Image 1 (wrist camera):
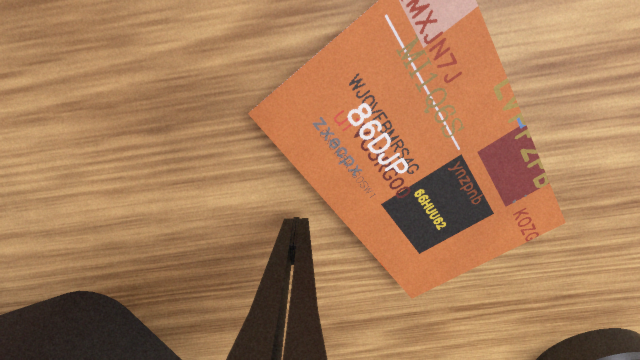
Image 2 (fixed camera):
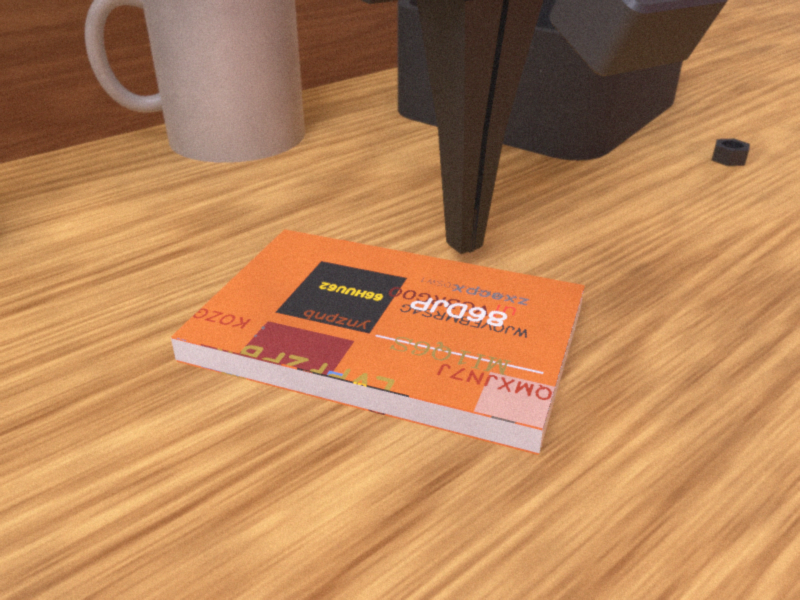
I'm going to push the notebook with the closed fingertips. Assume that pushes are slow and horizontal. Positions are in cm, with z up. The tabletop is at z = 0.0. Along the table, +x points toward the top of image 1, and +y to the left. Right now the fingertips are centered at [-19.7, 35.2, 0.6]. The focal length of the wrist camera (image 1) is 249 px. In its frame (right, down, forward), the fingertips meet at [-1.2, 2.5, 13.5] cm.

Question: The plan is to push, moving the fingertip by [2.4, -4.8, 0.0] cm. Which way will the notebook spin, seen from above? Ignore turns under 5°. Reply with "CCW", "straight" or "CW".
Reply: straight

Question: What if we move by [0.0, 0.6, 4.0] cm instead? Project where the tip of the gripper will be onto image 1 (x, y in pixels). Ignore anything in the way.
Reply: [274, 286]

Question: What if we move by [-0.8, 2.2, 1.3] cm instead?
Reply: [253, 254]

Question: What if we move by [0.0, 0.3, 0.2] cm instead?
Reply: [290, 227]

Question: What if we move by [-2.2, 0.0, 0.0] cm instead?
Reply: [298, 256]

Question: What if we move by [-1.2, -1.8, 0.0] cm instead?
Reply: [330, 243]
